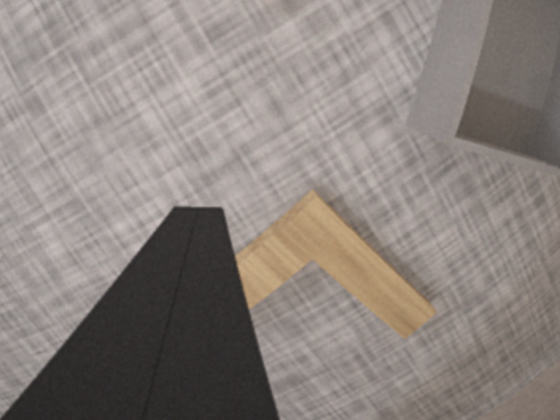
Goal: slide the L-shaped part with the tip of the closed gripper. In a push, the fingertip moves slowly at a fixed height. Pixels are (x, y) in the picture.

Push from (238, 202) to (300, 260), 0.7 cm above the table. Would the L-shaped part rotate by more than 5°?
No.
